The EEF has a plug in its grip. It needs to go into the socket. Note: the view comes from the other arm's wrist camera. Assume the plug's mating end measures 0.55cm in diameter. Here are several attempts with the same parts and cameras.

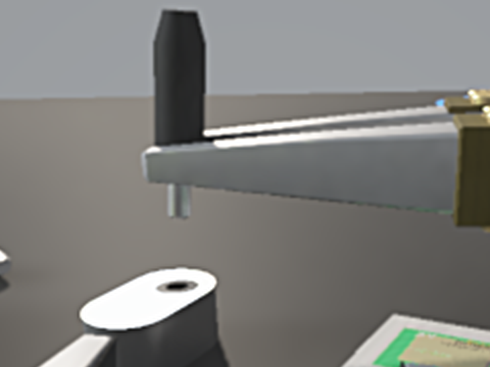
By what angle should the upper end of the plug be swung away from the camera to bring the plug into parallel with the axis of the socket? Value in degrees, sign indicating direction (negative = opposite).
+1.9
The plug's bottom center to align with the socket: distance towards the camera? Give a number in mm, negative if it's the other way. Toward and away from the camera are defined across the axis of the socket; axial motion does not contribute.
-1.1
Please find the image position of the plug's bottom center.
[179, 217]
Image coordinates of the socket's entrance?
[177, 286]
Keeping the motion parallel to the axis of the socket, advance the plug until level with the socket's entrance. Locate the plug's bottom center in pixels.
[185, 287]
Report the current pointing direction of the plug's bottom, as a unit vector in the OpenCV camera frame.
[-0.05, 0.92, 0.38]

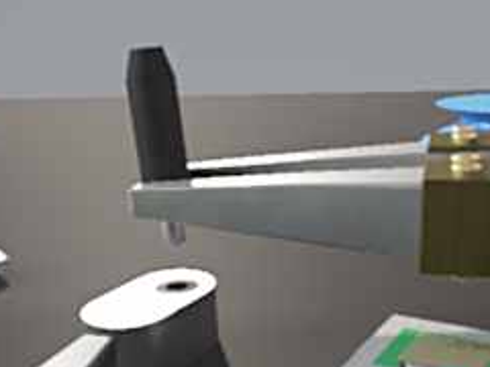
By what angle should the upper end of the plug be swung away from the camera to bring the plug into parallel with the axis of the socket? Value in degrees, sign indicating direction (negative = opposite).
-4.7
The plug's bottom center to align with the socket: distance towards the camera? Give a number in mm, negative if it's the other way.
+1.5
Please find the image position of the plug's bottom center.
[175, 244]
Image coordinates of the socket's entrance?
[177, 286]
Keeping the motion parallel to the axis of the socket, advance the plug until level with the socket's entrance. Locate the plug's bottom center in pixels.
[179, 284]
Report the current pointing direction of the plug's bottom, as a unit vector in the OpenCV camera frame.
[0.11, 0.95, 0.29]

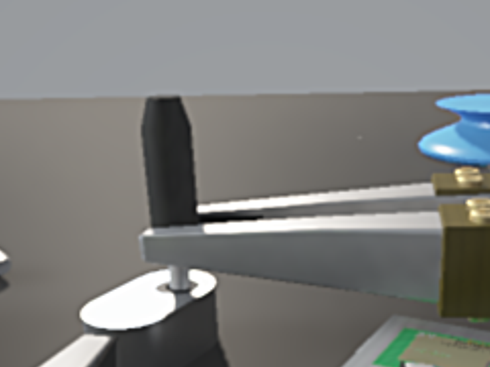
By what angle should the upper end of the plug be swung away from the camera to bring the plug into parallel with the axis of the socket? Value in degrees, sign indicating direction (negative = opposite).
0.0
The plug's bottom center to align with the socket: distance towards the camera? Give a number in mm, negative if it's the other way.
-2.3
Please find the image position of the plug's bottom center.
[181, 288]
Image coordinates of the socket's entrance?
[177, 286]
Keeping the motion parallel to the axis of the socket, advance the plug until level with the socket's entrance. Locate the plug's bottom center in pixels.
[181, 289]
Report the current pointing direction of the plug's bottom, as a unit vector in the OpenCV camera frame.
[0.04, 0.93, 0.36]

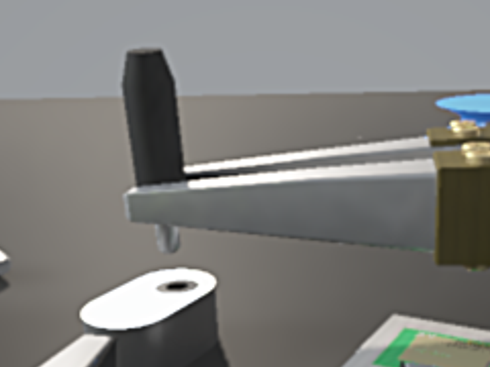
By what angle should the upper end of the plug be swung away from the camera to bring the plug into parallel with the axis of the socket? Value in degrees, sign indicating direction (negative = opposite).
+4.8
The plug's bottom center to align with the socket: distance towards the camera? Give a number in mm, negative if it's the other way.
-2.8
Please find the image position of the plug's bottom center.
[170, 250]
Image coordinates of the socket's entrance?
[177, 286]
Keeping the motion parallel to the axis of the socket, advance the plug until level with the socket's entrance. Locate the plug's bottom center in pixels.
[173, 290]
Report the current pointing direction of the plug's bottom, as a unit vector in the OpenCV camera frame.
[0.06, 0.90, 0.44]

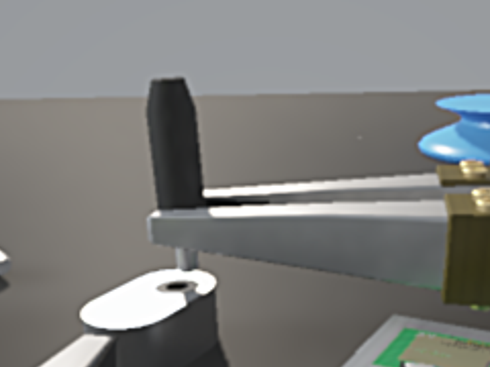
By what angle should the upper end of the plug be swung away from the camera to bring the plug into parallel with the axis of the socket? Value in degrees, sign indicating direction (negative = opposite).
-0.6
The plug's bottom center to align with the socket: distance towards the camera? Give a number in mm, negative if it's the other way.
+0.4
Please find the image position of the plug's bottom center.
[188, 271]
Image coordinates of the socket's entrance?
[177, 286]
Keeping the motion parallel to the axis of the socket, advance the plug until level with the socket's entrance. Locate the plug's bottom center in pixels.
[189, 284]
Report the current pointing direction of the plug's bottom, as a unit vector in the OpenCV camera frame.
[0.06, 0.93, 0.35]

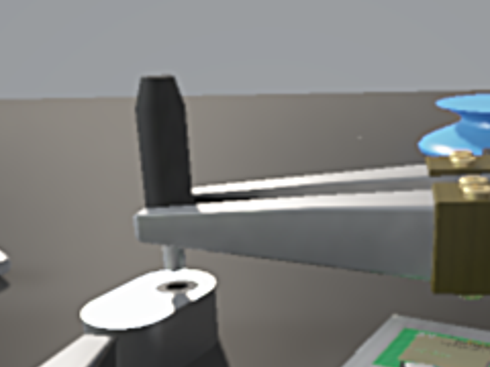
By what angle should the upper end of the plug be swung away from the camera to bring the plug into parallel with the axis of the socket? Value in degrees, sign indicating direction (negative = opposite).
0.0
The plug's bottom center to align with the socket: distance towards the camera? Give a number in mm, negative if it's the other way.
0.0
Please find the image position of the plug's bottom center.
[175, 270]
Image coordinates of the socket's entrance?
[177, 286]
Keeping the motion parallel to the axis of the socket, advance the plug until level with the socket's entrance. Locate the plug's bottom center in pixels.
[177, 286]
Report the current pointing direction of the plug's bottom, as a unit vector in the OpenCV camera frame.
[0.04, 0.93, 0.36]
